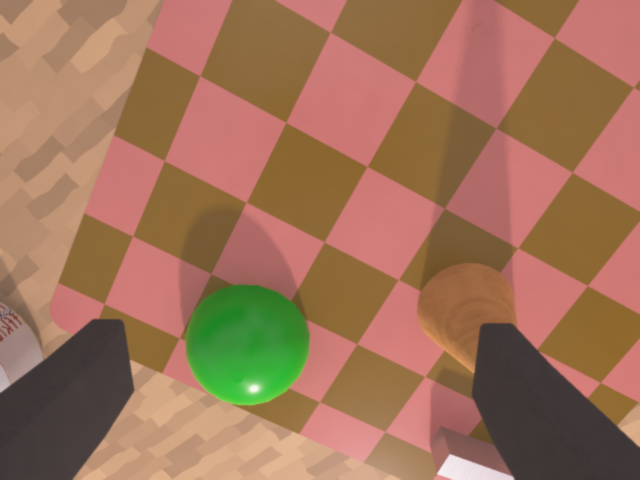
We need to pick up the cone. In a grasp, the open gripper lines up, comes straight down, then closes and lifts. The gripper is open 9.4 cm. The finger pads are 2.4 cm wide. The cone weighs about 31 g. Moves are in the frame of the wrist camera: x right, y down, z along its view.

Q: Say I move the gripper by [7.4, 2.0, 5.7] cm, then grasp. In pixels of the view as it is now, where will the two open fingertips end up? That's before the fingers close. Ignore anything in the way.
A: [375, 371] and [616, 374]

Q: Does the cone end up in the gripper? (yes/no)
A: yes

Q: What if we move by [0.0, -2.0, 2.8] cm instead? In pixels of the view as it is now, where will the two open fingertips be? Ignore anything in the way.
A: [163, 277] and [447, 279]

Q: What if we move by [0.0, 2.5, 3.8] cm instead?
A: [172, 400] and [439, 404]

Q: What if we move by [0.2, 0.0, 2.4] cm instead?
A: [164, 339] and [455, 342]
